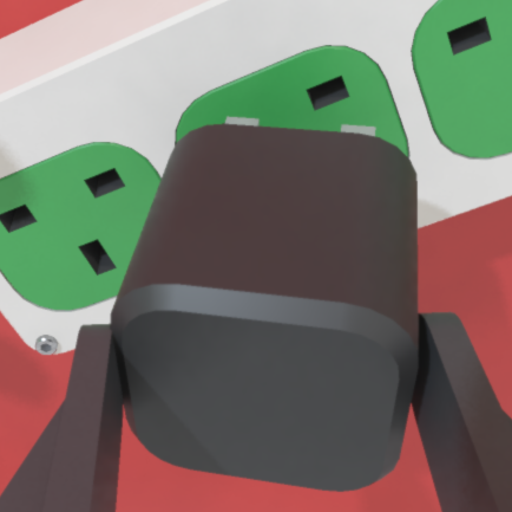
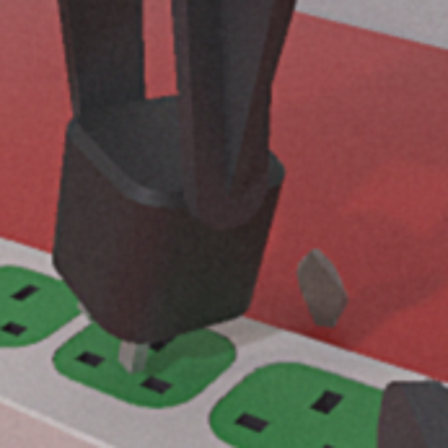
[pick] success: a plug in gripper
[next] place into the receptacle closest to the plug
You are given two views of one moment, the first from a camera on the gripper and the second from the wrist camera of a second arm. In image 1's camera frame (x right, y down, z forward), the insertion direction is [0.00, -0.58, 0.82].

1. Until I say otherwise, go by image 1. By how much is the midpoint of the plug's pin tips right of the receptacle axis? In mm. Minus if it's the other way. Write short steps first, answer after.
Leading end at (298, 168), receptacle at (292, 151)
Gap along the axis ≈ 7.6 mm
Pushed straight in, it lands at (294, 149)
Its miss has a component of 1.6 px right
Scale that way ≈ 4.84 px/mm
Offset = 1.6 / 4.84 = 0.3 mm
Final answer: +0.3

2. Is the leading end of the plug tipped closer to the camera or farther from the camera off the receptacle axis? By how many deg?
3° closer

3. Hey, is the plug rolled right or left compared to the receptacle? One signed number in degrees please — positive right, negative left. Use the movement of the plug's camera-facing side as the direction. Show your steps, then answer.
Across its leading end, its midline runs from (228, 162) to (370, 174)
Matched to the receptacle, that would run from (234, 183) to (367, 151)
So it's rolled about 22° right
Final answer: +22

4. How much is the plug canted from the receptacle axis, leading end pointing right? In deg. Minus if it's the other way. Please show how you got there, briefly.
Leading end at (298, 168)
50 mm back along its center line: (264, 361)
If it were straight, that would be at (336, 341)
The difference has a component of 75.1 px left
At about 6.57 px/mm, that's 75.1 / 6.57 = 11.4 mm
Its back end leans asin(11.4 / 50) = 13° that way, so its leading end points right
Final answer: +13

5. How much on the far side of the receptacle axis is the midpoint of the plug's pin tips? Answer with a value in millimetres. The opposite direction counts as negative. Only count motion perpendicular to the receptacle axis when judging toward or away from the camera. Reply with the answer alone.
-0.4
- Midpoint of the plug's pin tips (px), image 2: (140, 330)
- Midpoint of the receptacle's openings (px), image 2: (143, 354)
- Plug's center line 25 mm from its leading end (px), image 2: (154, 255)
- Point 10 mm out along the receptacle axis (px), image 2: (141, 323)
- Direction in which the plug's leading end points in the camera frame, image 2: [-0.10, 0.79, 0.60]
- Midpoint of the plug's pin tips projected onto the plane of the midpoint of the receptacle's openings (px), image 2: (142, 354)

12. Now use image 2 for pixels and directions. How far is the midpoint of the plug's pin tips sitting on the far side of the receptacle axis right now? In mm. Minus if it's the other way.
0.0
